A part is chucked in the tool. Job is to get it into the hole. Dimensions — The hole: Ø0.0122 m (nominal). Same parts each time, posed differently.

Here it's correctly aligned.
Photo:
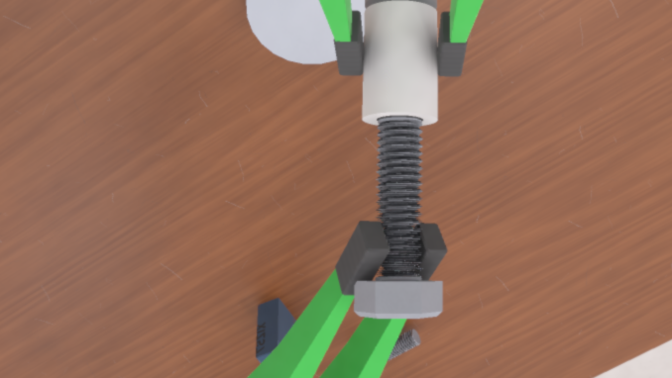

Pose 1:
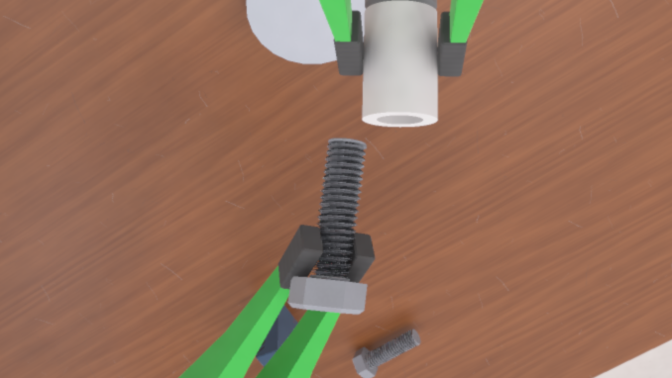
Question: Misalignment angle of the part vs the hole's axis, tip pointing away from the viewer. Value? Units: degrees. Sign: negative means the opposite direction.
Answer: +2.3
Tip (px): (347, 142)

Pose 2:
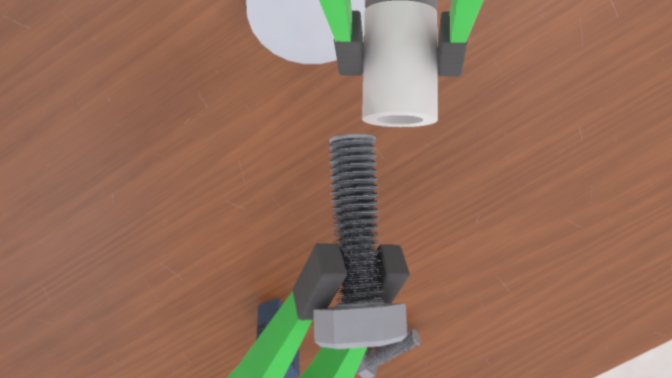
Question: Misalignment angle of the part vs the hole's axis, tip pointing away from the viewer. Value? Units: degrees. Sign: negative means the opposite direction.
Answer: 0.0
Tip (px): (352, 137)

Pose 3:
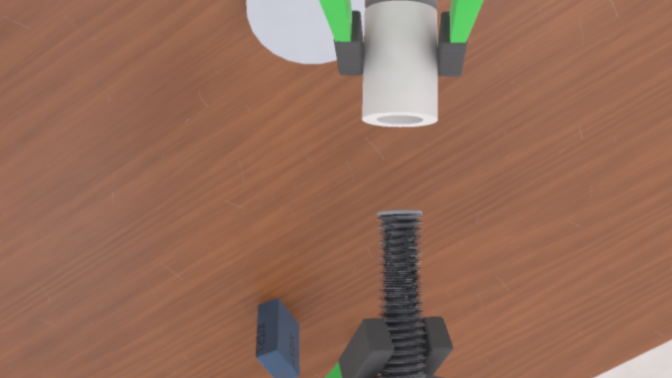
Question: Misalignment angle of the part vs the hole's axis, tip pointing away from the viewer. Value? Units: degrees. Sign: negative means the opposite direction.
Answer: 0.0
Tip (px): (399, 211)

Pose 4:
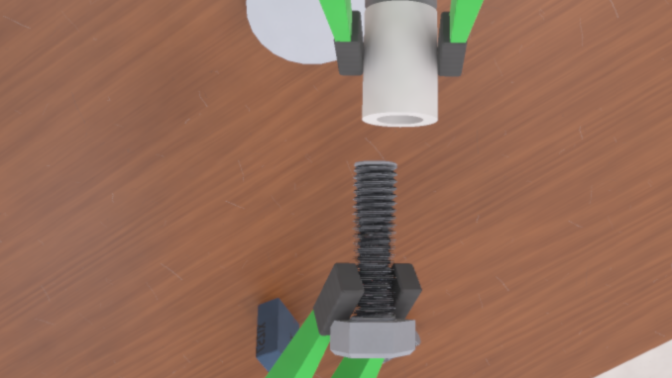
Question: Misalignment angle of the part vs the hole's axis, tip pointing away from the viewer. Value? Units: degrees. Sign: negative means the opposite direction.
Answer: 0.0
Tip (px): (375, 163)

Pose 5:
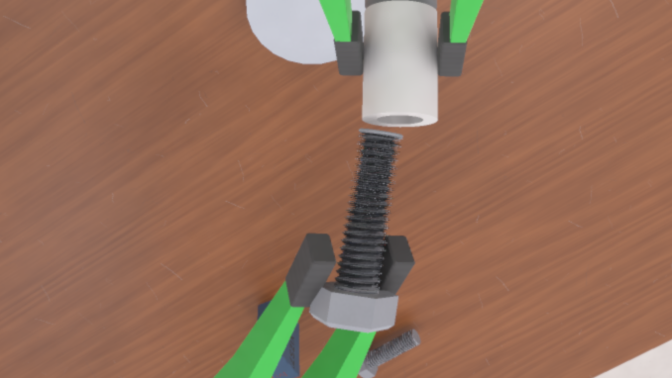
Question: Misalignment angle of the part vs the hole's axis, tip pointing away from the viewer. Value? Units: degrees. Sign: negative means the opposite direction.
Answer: -7.2
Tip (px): (381, 131)

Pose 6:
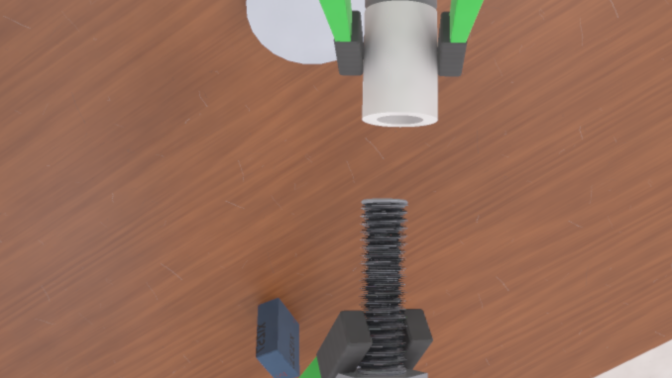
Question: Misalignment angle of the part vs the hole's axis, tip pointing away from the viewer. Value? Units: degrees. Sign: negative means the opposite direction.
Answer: 0.0
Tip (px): (384, 200)

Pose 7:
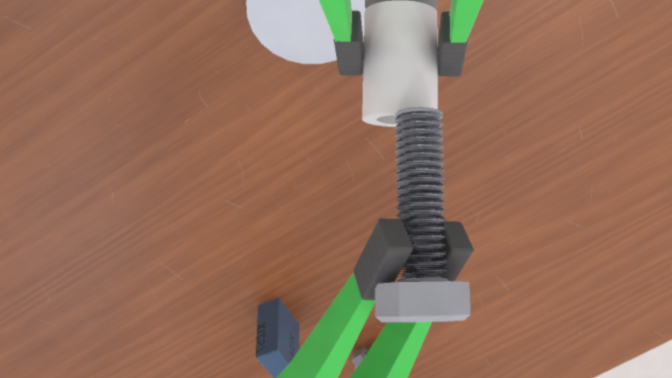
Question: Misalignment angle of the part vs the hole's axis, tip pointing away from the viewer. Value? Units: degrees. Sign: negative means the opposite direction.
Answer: +2.7
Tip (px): (418, 112)
